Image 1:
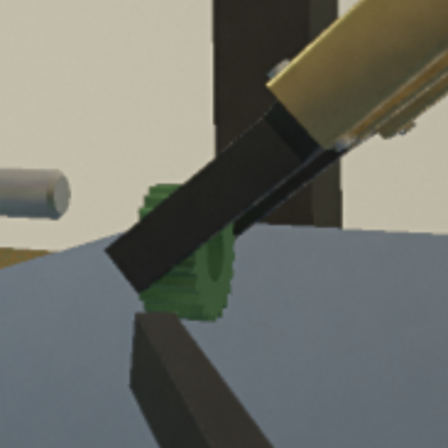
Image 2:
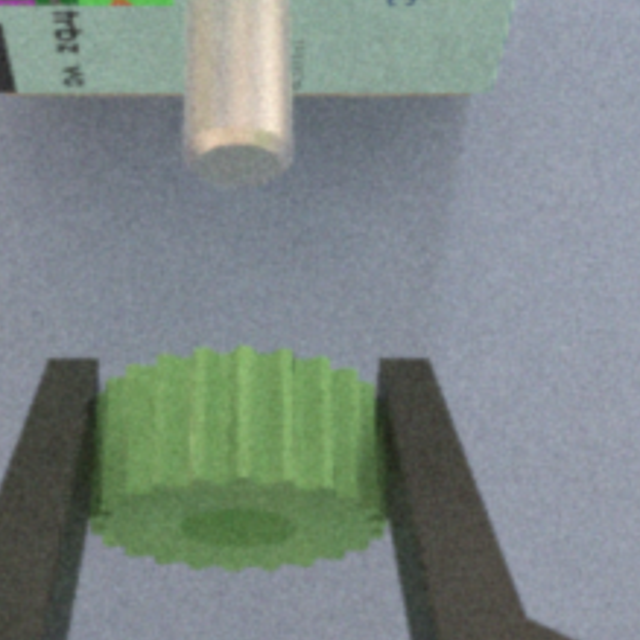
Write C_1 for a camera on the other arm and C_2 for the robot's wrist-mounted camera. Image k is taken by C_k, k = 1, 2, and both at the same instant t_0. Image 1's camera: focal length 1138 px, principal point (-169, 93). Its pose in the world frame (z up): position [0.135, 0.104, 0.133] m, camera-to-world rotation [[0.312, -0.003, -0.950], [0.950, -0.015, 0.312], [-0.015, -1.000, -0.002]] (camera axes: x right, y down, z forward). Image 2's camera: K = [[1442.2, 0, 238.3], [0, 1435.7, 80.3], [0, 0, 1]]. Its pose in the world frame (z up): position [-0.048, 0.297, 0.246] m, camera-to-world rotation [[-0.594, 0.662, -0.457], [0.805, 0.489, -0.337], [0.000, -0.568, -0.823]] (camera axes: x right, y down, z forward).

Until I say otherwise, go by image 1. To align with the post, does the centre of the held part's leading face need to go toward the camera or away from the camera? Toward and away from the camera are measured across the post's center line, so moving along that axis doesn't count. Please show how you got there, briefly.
Image 1: leading end at (156, 249), post at (62, 194)
Image 2: leading end at (238, 404), post at (238, 166)
Let g be the gap along the axis, d the offset away from image 1's camera, and s the offset downward in image 1
s ≈ 12.0 mm
In image 1 it looks 22.2 mm out along the axis: 0.91 g + 0.4 d - 0.01 s = 22.2
In image 2 it looks 0.1 mm across the axis (right is positive): 0.99 d - 0.12 s = 0.1
Solving: g = 23.8 mm, d = 1.6 mm
So: Toward

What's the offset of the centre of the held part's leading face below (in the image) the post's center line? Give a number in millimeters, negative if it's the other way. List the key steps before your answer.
Leading end at (156, 249), post at (62, 194)
Gap along the axis ≈ 23.7 mm
Pushed straight on, it lands at (63, 243)
Its miss has a component of 48.2 px down in the image
Scale that way ≈ 4.03 px/mm
Offset = 48.2 / 4.03 = 12.0 mm
So: 12.0

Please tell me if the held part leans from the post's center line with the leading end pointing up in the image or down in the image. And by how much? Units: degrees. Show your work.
Leading end at (156, 249)
10 mm back along its center line: (198, 252)
If it were straight, that would be at (198, 252)
The difference has a component of 0.2 px up in the image
At about 4.34 px/mm, that's 0.2 / 4.34 = 0.0 mm
Its tail end leans asin(0.0 / 10) = 0° that way
So: 0°
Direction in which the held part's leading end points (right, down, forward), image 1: [-0.81, 0.02, 0.58]
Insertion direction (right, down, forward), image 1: [-0.82, 0.01, 0.58]
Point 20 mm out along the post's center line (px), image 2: (238, 328)
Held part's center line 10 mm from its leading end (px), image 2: (238, 493)
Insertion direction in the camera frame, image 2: [0.00, -0.82, 0.57]
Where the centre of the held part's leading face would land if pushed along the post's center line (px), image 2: (238, 218)
